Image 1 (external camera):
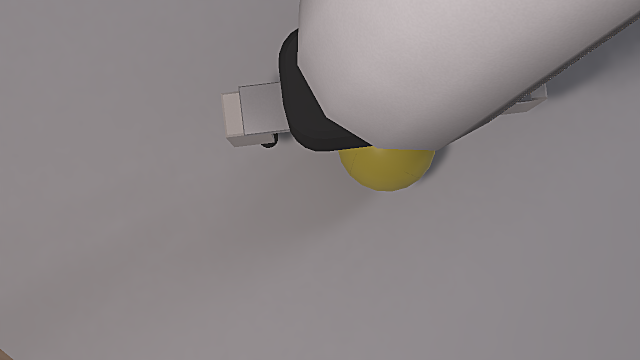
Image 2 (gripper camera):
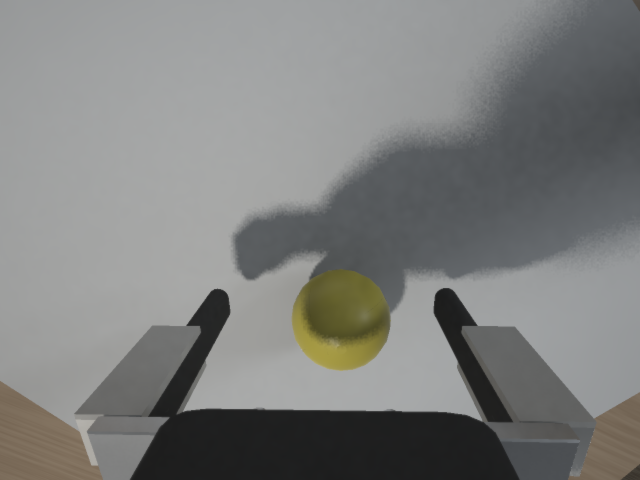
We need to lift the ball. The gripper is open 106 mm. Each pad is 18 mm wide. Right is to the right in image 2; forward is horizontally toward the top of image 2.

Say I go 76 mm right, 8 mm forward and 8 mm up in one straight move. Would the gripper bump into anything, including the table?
Yes
